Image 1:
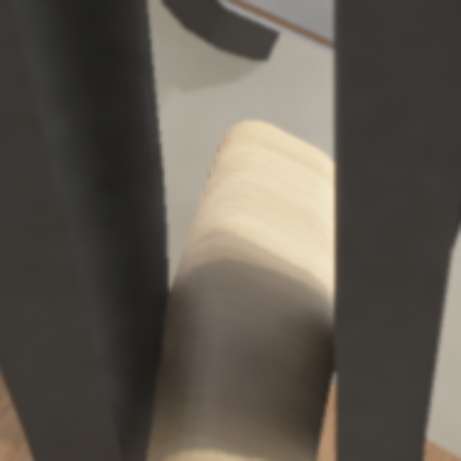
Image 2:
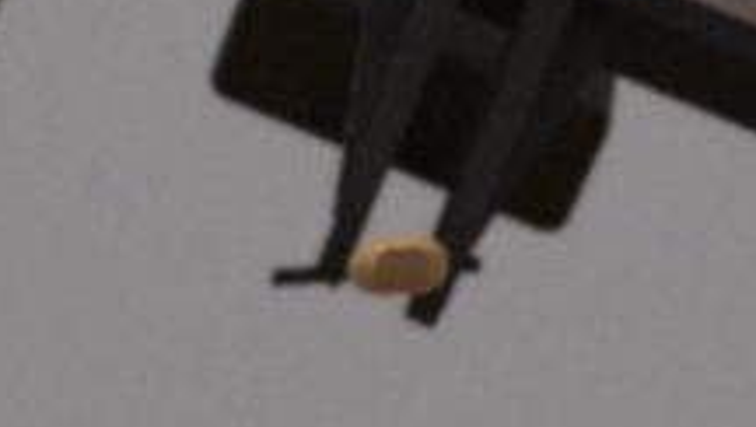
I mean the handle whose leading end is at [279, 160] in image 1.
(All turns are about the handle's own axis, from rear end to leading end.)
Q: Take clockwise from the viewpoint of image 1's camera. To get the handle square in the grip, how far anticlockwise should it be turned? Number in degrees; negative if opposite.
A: 26
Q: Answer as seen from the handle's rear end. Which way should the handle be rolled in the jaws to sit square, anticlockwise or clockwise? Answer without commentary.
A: anticlockwise
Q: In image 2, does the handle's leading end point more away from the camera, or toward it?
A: toward
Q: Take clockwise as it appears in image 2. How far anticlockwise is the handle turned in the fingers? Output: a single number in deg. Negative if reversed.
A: 26
